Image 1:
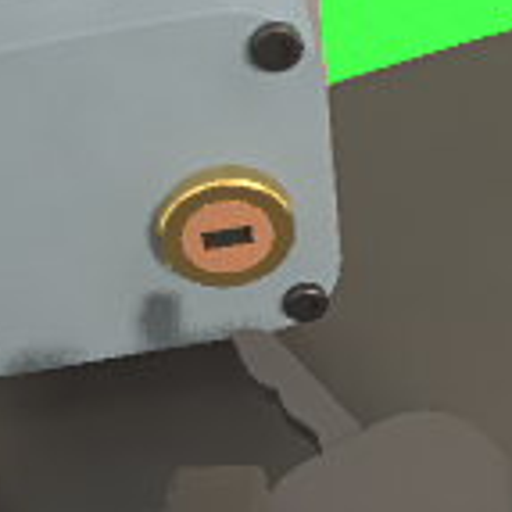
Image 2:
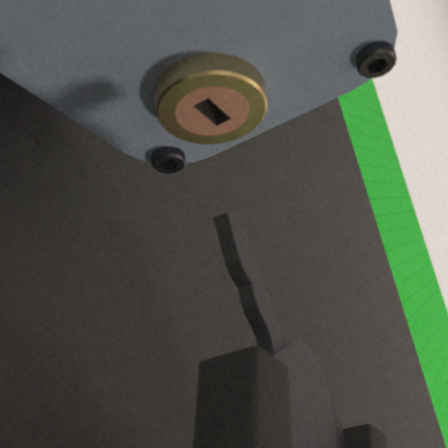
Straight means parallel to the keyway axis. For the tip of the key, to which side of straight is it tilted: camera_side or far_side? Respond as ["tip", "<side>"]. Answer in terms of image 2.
["tip", "camera_side"]
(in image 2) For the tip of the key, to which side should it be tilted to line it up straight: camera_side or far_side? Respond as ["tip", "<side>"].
["tip", "far_side"]
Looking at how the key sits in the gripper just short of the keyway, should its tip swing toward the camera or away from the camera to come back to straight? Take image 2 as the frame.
Its tip should swing 23° away from the camera.
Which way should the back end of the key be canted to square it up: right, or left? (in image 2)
It should be canted left.
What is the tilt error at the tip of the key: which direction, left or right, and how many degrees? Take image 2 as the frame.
Left, 13°
